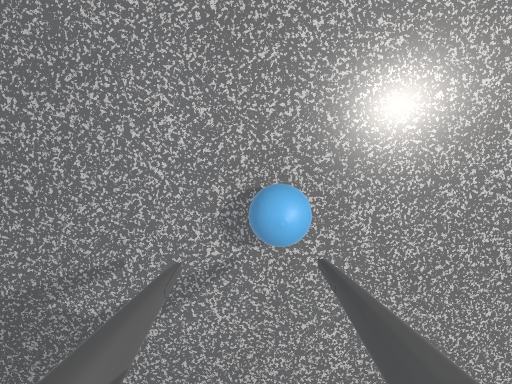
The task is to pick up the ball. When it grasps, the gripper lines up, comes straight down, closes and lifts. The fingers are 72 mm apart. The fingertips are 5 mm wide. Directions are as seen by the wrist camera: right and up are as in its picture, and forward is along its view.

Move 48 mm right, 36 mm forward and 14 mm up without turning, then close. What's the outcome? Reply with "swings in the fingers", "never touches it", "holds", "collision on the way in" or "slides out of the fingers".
collision on the way in

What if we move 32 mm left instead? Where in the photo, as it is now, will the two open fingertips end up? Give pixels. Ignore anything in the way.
[120, 266] and [257, 262]

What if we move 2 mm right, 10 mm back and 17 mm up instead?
[180, 236] and [327, 232]
